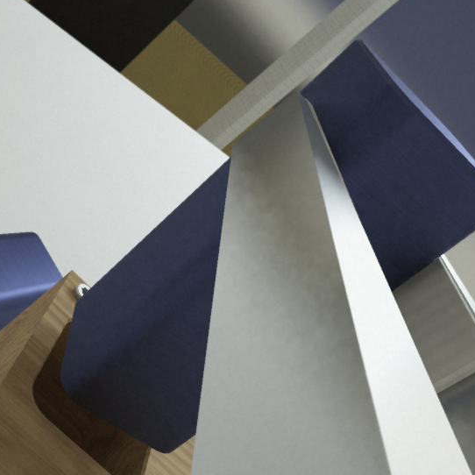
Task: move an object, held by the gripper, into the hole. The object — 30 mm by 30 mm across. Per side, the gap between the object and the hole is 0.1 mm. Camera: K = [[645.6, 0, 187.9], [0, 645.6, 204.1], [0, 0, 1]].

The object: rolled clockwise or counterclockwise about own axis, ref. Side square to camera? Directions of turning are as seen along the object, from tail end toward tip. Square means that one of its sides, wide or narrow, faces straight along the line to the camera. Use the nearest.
Counterclockwise

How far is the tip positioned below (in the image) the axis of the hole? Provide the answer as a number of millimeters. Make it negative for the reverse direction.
-1.5

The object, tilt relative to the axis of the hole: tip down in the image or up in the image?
Down

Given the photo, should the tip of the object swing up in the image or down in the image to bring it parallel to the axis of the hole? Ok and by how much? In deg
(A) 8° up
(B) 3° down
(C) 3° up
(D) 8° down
C

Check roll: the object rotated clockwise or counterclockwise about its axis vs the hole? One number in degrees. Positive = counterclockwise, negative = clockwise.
11

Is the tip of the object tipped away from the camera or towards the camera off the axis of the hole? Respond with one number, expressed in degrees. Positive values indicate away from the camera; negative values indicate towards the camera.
1

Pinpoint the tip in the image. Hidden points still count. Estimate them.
(122, 373)

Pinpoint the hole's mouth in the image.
(102, 396)

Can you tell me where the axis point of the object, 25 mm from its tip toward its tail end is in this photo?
(203, 305)

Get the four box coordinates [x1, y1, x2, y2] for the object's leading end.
[57, 295, 173, 459]

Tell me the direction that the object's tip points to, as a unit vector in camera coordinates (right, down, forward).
[-0.68, 0.63, 0.38]

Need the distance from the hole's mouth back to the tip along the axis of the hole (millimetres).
7.5

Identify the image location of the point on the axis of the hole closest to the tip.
(126, 379)

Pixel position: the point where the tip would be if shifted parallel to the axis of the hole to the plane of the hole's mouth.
(99, 390)

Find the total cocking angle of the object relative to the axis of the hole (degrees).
3
